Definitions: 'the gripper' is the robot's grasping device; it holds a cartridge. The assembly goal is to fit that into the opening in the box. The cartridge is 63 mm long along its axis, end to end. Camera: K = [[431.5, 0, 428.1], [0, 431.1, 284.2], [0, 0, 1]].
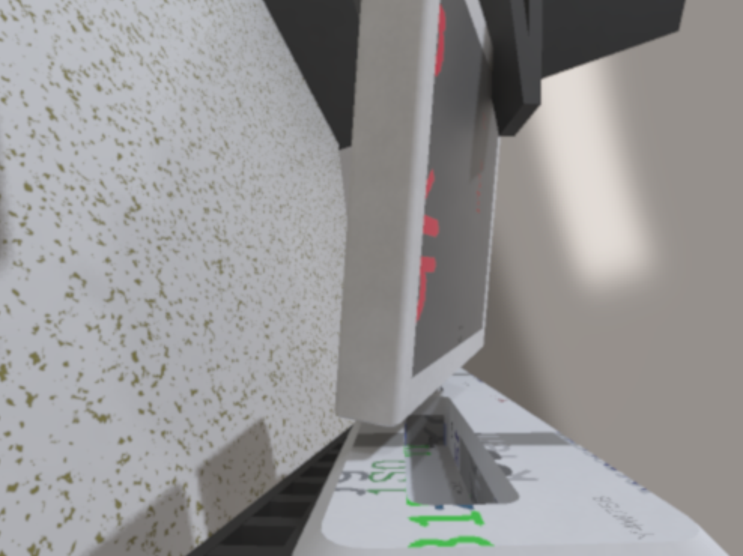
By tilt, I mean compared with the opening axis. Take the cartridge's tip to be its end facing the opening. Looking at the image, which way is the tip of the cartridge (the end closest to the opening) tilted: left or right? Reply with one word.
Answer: left

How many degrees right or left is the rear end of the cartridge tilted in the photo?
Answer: 4° right.

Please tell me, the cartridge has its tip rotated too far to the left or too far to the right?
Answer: Too far to the left.

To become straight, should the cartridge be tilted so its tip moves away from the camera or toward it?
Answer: It should be tilted so its tip moves toward the camera.

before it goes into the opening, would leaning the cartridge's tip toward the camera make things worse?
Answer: no

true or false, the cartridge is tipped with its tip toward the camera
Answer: false

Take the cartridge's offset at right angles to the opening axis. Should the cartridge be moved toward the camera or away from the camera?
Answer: toward the camera

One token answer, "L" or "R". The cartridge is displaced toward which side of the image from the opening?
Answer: L

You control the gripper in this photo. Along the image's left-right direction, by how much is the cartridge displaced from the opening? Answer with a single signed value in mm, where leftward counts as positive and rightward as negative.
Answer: +1 mm

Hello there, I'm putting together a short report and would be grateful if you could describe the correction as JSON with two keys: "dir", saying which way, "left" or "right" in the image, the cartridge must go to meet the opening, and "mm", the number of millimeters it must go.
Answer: {"dir": "right", "mm": 1}
